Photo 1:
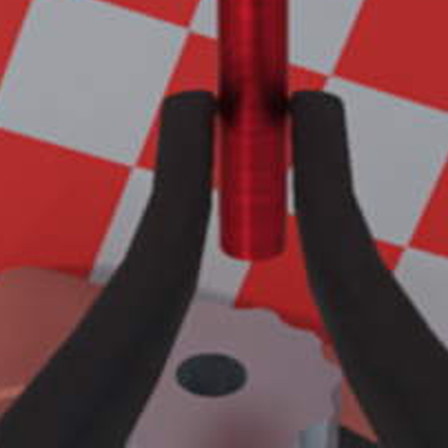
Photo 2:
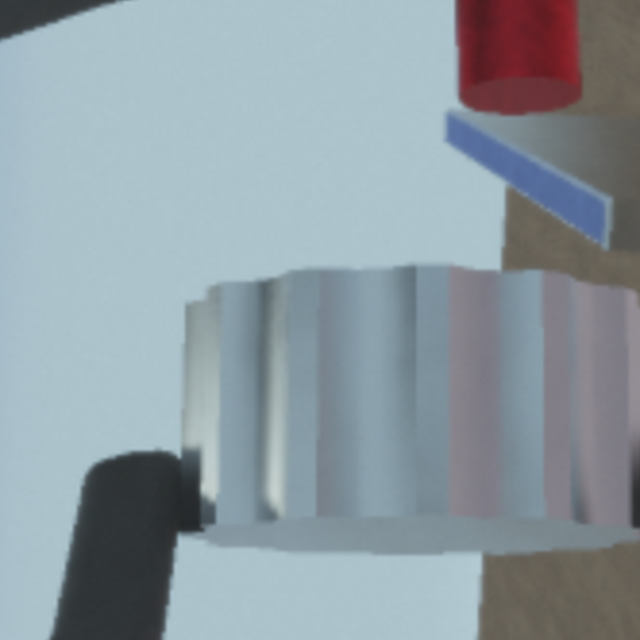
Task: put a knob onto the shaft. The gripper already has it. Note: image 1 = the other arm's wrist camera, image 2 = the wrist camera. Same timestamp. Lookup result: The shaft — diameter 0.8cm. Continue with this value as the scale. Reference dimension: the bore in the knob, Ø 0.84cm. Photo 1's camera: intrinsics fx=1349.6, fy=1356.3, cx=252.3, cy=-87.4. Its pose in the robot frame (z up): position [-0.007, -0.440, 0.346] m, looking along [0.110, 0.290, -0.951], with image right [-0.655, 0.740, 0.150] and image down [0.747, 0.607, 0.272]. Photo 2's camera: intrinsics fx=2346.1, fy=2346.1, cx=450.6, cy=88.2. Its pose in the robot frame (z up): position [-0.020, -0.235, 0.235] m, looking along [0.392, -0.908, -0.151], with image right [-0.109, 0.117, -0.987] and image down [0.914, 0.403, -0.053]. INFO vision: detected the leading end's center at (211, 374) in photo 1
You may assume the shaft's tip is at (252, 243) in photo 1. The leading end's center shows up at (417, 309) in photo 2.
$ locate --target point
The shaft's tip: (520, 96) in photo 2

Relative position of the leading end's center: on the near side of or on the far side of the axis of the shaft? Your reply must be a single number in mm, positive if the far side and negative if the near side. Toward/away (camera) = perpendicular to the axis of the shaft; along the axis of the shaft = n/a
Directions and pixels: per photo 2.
4.5
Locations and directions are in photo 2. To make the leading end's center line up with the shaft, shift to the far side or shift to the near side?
near side
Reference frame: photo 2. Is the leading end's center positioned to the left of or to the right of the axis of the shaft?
left
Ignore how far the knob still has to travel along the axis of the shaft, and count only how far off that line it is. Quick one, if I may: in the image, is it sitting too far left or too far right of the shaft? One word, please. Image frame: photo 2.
left
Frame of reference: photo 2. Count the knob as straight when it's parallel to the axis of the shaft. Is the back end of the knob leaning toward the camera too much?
No
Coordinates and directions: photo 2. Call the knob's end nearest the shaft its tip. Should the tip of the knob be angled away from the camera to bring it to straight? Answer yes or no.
yes
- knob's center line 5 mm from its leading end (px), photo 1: (210, 412)
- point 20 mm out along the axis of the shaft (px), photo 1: (252, 389)
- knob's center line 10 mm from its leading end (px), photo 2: (416, 464)
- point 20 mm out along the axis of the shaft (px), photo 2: (533, 404)
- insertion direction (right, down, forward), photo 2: [-0.03, -0.95, 0.31]
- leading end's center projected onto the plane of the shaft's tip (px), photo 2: (411, 121)
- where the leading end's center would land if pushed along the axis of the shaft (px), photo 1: (210, 277)
